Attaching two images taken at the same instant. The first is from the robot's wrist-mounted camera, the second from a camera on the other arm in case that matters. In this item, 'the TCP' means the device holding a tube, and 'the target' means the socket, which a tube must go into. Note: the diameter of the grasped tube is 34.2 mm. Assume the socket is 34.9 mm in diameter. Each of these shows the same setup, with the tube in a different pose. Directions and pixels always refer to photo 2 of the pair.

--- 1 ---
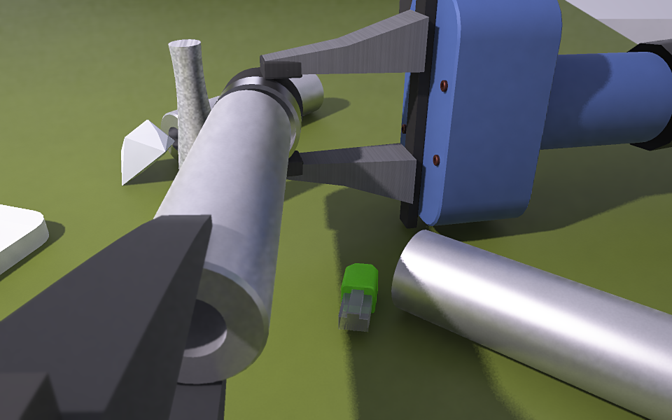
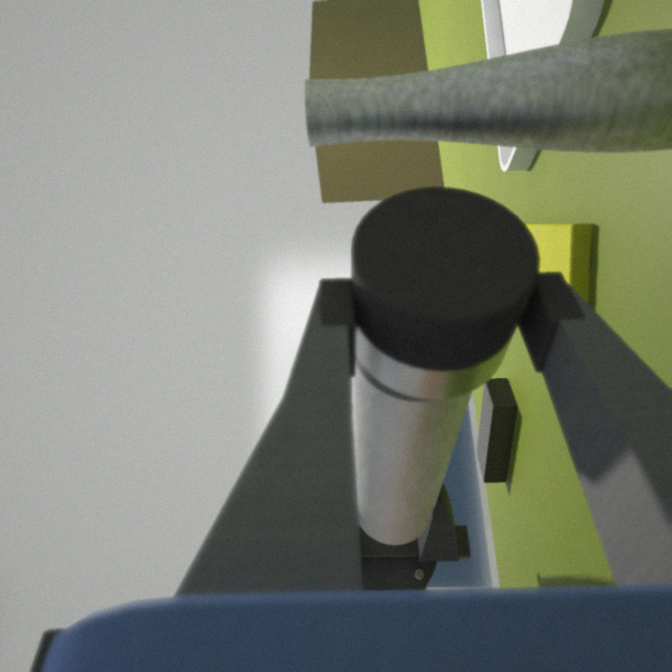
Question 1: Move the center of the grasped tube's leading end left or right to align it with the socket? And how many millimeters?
right, 2 mm
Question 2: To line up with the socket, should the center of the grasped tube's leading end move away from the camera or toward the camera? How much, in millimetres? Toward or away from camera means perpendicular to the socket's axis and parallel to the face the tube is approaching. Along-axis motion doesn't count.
toward, 1 mm
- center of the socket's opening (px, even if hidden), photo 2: (427, 331)

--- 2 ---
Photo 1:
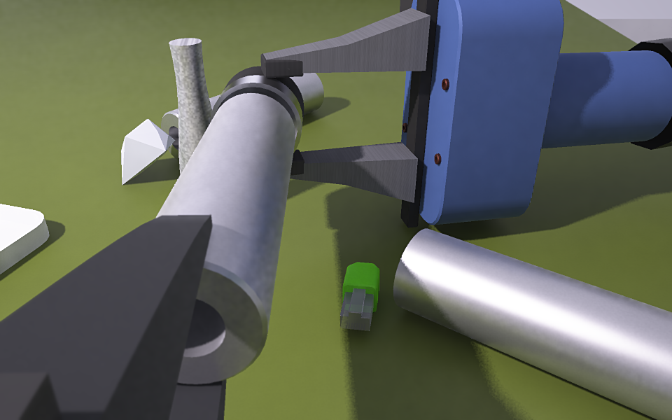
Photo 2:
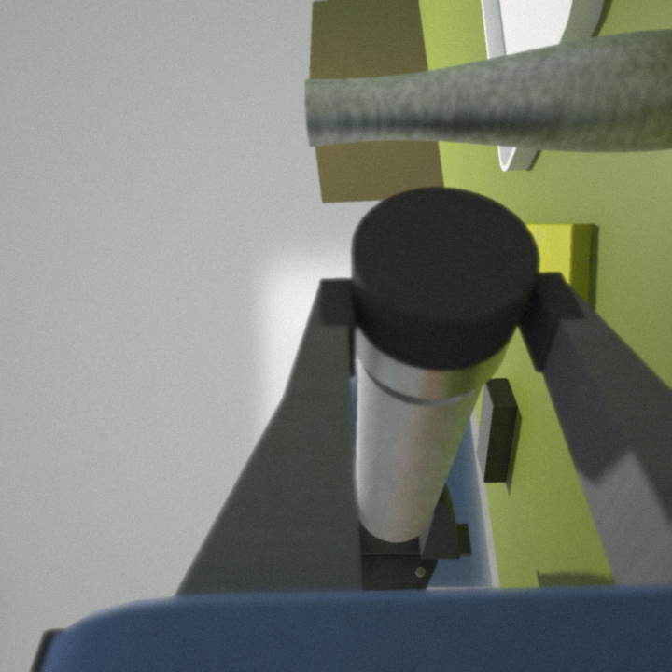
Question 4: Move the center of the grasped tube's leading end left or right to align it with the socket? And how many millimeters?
0 mm
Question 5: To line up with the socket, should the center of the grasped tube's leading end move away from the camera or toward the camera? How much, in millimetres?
0 mm
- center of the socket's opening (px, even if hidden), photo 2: (427, 331)

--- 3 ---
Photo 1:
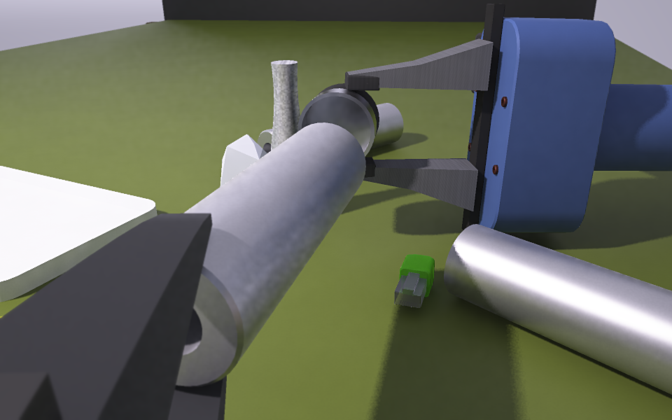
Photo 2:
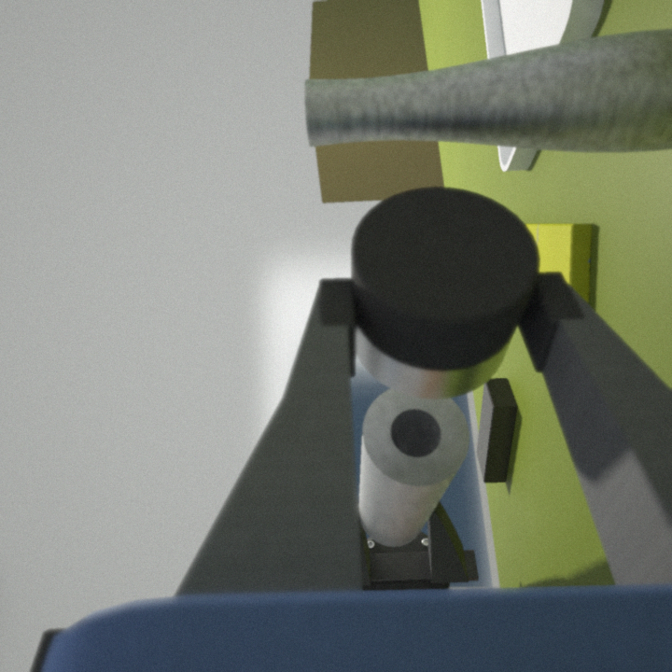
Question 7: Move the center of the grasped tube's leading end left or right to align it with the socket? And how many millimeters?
left, 2 mm
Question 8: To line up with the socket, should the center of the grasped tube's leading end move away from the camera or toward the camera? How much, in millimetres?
away, 3 mm
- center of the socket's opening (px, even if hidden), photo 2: (427, 331)
